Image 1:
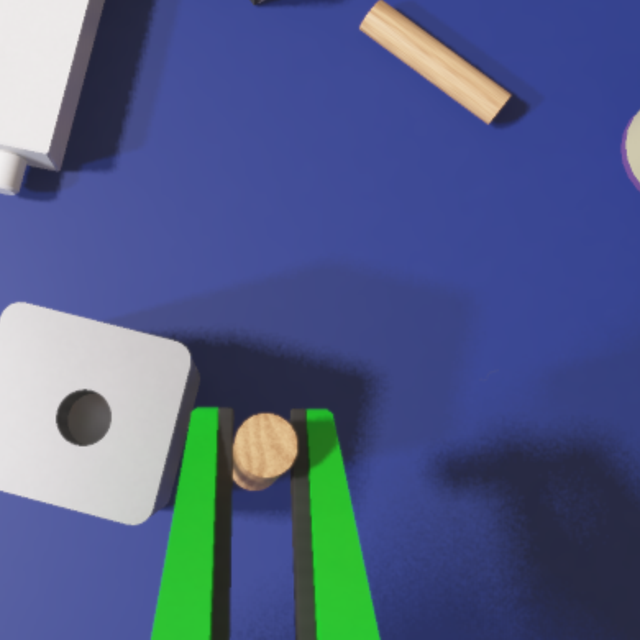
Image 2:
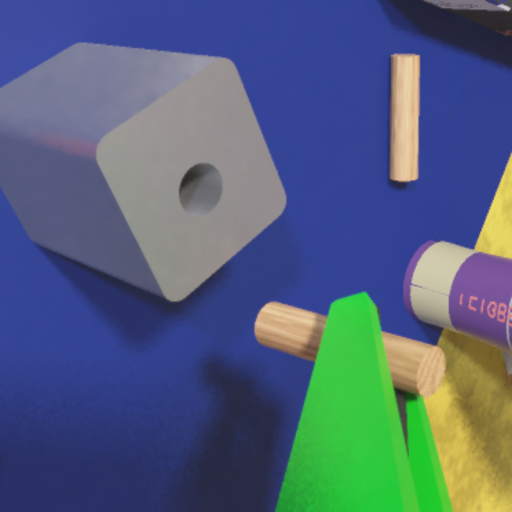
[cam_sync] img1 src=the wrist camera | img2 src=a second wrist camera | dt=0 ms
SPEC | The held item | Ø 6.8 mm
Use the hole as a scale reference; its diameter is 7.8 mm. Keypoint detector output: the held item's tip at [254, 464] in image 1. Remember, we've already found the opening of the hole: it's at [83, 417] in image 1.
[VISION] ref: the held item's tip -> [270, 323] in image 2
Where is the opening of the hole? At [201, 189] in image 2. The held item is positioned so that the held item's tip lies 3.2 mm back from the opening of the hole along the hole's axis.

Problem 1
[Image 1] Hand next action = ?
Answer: Tilt the held item's back end 5° down in the image, pivoting on its tip. Shift the held item 23.7 mm left and 6.3 mm up in the image. Then push it straight in.
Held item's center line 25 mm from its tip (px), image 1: [264, 448]
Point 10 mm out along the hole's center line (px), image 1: [73, 415]
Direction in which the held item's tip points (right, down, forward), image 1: [-0.02, 0.31, 0.95]
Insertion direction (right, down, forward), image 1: [0.01, 0.23, 0.97]
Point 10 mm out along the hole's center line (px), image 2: [246, 201]
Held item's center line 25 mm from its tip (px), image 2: [403, 363]
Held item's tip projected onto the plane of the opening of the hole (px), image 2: [256, 318]
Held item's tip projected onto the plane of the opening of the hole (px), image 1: [254, 464]
